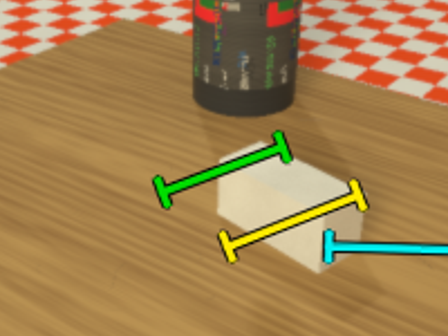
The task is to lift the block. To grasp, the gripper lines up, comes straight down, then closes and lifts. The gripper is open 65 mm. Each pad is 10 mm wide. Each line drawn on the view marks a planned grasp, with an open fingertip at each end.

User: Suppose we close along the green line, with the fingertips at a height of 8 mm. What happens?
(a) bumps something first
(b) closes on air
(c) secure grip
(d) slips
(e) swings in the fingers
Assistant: b
